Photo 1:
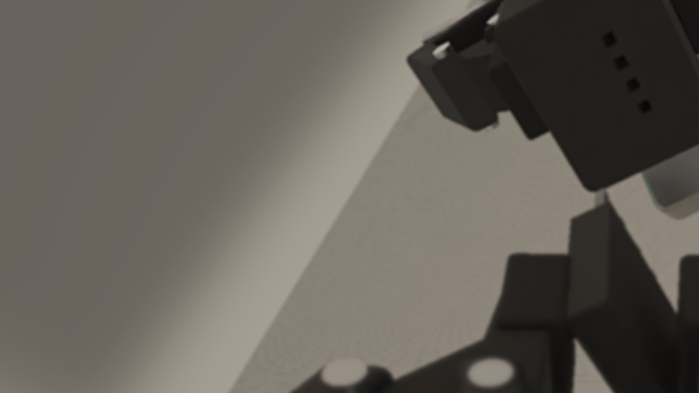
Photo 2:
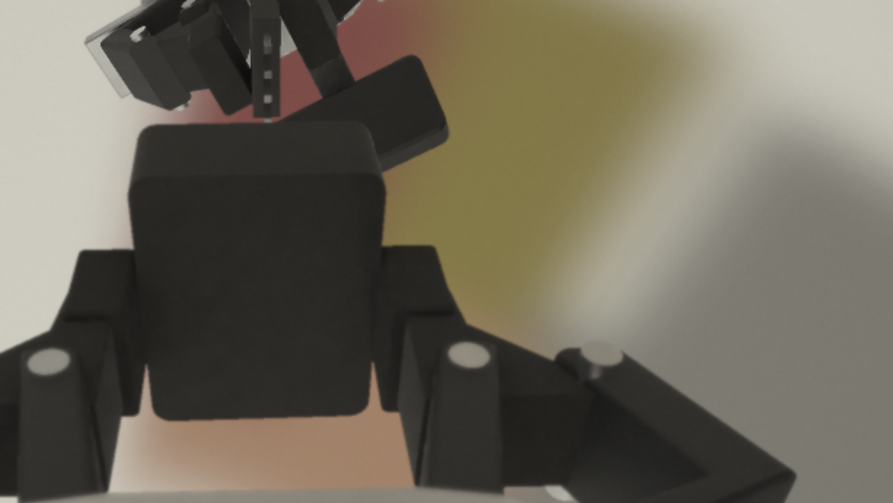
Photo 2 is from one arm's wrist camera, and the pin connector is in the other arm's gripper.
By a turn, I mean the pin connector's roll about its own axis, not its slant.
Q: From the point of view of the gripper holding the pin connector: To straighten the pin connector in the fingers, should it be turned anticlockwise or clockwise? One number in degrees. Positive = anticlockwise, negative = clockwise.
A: -28.0
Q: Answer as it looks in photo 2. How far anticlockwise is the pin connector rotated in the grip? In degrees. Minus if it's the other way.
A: -28.0
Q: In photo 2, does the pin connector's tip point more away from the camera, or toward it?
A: toward
